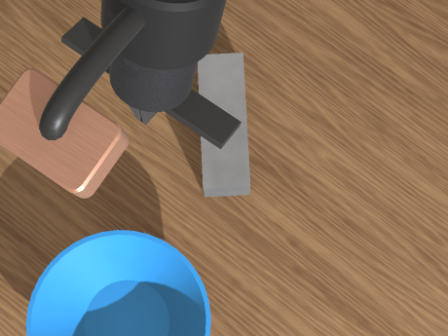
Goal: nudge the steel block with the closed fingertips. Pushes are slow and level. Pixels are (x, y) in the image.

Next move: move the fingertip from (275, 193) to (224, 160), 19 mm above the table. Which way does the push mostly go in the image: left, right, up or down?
left

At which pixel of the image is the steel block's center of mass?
(223, 125)

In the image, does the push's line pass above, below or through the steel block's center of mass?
Below it

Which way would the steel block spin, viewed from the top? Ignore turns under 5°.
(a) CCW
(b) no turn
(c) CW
c
